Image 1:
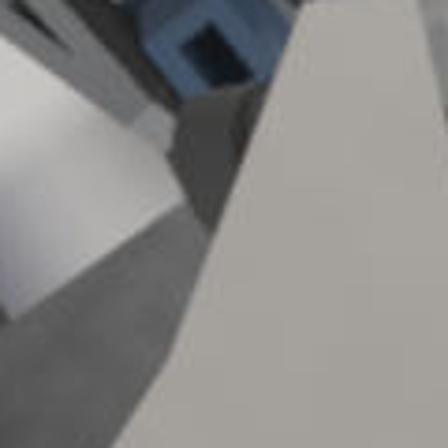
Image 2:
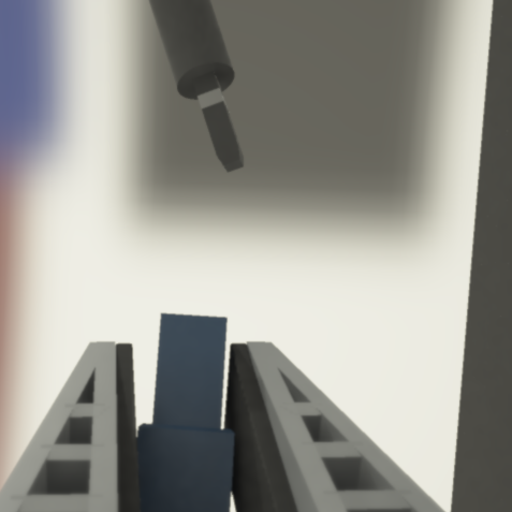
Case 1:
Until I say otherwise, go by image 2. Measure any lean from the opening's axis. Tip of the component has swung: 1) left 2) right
2
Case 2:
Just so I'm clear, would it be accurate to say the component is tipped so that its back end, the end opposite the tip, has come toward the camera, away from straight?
Yes
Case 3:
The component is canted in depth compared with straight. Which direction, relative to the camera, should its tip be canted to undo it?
Toward the camera
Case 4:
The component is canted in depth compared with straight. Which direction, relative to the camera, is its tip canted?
Away from the camera
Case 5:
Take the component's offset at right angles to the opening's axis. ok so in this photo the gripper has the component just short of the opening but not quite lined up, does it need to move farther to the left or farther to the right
farther to the left
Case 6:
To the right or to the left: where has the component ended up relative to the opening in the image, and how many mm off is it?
To the right, 3.9 mm
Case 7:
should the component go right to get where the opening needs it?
no
